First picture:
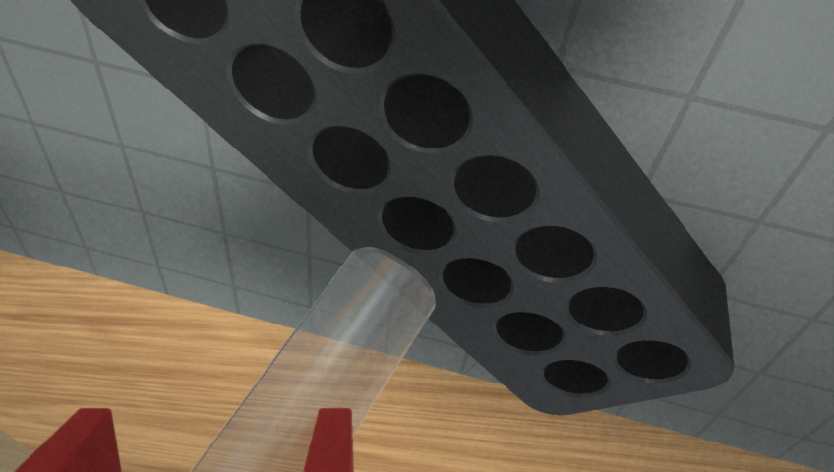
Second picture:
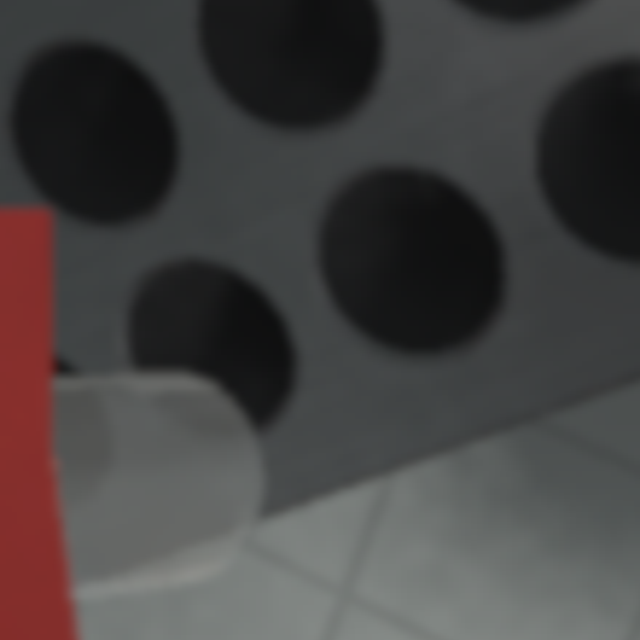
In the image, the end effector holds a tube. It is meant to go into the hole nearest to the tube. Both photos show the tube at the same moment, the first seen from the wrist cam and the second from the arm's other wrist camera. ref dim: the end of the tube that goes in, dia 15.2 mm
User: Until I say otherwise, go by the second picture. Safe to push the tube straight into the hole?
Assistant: No. Tilt the tube's tail end 9° to the right and 20° toward the bottom of the picture, pivoting on its tip. Shift the tube 3 mm to the right and 4 mm toward the top of the picture. Then guide it straight in.
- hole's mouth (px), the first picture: [425, 115]
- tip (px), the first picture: [396, 276]
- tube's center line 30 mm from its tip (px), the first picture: [277, 448]
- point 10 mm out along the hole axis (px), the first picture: [412, 148]
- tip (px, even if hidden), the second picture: [181, 478]
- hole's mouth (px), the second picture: [405, 266]
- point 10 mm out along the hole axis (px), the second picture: [361, 308]
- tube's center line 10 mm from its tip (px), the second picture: [105, 485]
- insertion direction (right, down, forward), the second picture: [0.47, -0.41, 0.78]
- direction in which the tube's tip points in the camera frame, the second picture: [0.57, -0.05, 0.82]
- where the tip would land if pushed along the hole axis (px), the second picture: [368, 299]
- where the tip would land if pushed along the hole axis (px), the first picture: [445, 129]
